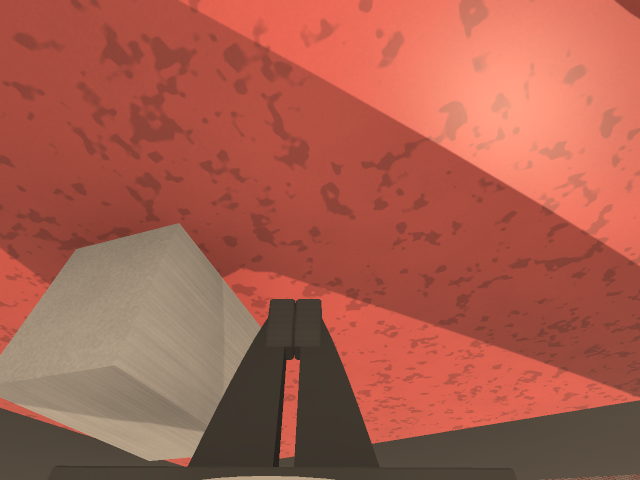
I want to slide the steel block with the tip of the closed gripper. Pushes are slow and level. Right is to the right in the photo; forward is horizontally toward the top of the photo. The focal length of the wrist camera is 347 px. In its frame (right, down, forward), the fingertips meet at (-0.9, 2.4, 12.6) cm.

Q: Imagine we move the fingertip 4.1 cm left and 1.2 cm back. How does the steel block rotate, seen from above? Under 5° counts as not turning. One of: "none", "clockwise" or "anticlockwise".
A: none

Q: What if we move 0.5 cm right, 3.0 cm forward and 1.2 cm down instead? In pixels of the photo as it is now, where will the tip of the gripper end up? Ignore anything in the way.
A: (308, 224)

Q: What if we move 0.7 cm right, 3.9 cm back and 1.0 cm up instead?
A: (315, 380)

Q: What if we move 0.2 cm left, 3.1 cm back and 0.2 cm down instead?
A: (295, 345)

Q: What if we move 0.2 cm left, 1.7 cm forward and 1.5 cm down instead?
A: (292, 243)

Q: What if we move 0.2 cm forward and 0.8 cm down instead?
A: (297, 286)
